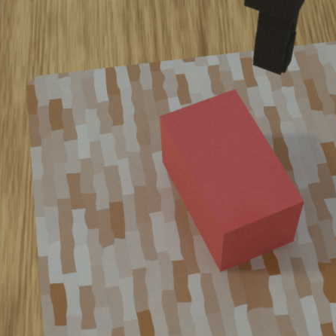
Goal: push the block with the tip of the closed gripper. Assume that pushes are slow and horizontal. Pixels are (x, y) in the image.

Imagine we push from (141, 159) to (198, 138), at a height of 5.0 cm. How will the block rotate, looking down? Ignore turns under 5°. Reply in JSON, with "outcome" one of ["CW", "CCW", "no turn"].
{"outcome": "CW"}
